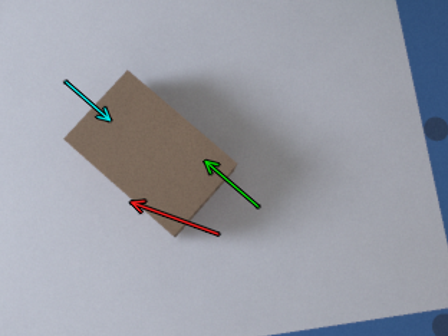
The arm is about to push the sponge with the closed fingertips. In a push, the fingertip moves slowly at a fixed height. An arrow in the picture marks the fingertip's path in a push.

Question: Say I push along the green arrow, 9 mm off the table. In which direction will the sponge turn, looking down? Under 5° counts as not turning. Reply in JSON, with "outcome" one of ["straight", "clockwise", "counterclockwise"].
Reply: {"outcome": "counterclockwise"}
